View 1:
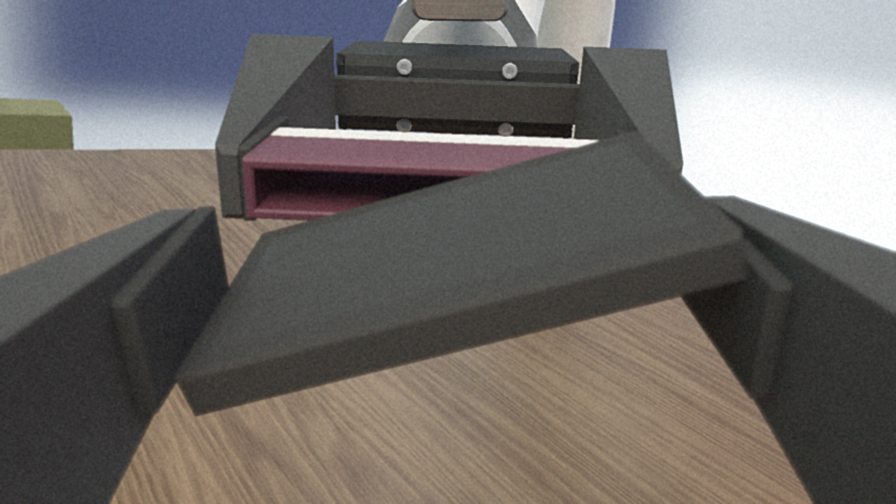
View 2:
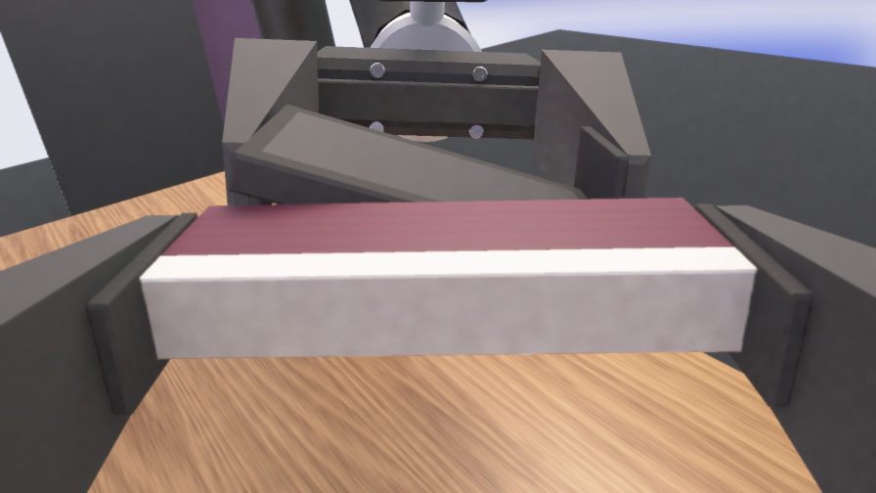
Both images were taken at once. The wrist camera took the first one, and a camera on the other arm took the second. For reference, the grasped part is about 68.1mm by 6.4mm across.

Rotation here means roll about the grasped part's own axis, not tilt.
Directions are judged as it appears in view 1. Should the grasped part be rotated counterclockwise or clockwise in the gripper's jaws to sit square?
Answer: clockwise
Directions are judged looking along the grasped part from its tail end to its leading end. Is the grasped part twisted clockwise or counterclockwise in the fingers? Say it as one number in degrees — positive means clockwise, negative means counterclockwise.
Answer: -14.5
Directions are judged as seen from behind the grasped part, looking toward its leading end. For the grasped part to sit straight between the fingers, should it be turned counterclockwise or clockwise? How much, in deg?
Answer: clockwise, 14.5°
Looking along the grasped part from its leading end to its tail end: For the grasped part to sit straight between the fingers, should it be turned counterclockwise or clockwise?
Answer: counterclockwise
